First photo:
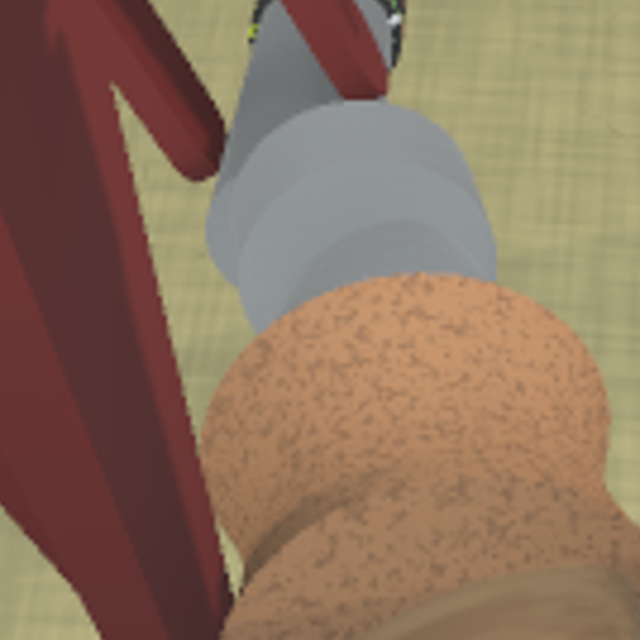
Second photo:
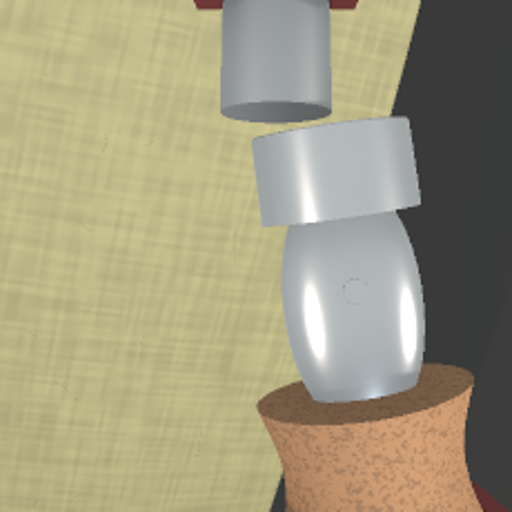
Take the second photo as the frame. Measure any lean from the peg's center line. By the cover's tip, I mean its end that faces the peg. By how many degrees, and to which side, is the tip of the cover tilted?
7.4° to the left
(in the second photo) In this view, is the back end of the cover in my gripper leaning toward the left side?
No
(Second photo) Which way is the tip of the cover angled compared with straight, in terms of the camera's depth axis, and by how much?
Toward the camera, 5.4°
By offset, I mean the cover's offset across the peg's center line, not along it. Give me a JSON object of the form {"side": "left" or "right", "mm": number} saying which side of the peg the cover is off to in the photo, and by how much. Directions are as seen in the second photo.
{"side": "right", "mm": 9.8}
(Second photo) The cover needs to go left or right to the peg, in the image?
Left
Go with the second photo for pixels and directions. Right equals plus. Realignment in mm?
-9.8 mm
